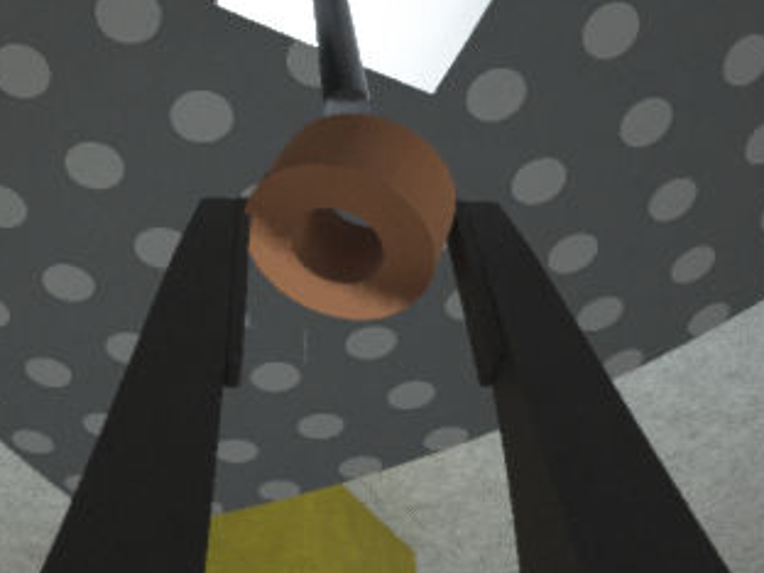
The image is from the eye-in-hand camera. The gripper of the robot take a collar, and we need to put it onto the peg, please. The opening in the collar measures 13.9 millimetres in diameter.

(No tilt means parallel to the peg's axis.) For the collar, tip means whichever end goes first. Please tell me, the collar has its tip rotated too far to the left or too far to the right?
Too far to the right.

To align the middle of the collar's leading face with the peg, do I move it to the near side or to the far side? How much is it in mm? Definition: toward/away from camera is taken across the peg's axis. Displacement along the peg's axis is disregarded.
4 mm to the far side

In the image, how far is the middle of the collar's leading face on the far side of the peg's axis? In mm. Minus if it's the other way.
-4

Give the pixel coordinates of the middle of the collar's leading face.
[365, 191]

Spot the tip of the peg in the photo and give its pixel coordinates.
[347, 108]

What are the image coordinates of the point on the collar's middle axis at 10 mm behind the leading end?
[344, 231]

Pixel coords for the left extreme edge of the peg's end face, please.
[324, 112]

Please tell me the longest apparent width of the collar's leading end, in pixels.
182

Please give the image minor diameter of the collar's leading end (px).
142

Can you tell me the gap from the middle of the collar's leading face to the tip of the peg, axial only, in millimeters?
30

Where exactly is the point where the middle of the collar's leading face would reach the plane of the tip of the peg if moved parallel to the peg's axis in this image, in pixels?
[349, 89]
